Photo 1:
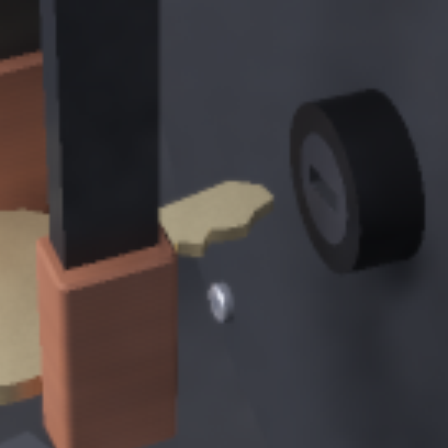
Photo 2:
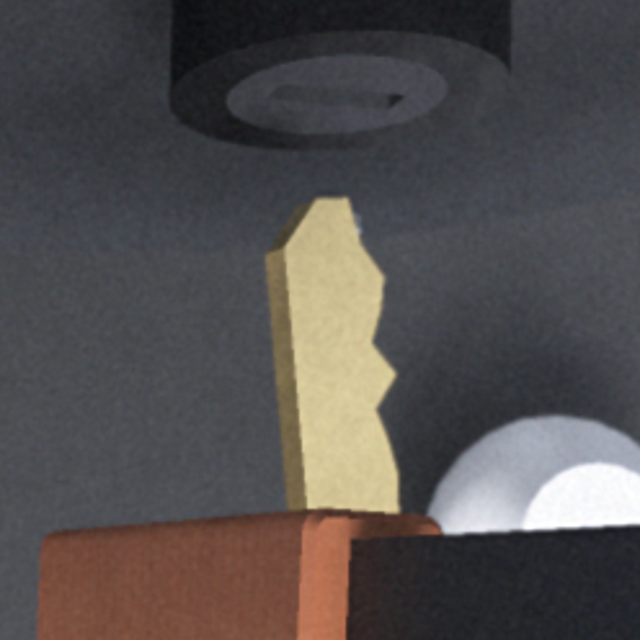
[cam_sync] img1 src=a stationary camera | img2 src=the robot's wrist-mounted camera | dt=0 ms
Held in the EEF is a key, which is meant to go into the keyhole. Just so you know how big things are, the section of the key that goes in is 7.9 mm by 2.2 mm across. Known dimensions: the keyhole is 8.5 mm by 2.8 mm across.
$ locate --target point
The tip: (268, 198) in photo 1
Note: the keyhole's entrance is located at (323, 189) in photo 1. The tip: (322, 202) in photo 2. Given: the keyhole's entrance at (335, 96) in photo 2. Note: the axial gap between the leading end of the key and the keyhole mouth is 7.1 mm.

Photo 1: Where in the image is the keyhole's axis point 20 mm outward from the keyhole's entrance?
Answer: (170, 223)
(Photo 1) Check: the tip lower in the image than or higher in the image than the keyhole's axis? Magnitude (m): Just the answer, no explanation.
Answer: 0.0004 m higher
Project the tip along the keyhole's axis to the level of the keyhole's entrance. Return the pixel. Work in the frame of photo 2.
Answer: (324, 95)
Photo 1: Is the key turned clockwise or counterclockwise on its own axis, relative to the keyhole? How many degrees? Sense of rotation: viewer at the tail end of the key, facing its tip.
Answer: 13 deg clockwise
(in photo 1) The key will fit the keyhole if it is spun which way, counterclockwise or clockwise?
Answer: counterclockwise
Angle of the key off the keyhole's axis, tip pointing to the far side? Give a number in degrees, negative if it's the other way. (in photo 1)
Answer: 5
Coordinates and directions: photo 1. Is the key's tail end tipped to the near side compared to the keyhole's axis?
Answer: Yes
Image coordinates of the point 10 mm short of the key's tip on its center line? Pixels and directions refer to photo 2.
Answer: (335, 356)
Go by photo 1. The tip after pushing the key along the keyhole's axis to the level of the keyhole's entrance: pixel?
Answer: (321, 186)
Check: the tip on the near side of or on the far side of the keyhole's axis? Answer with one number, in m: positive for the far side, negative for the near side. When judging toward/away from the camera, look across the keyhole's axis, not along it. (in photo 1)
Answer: 0.0006
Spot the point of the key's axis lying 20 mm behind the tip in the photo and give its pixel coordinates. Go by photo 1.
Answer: (123, 256)
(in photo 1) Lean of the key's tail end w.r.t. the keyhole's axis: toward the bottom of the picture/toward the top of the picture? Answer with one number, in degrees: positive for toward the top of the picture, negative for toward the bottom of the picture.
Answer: -8
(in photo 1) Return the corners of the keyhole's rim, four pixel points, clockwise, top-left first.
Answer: (310, 162), (338, 195), (338, 215), (310, 182)
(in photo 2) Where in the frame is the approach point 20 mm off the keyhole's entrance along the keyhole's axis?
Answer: (327, 400)
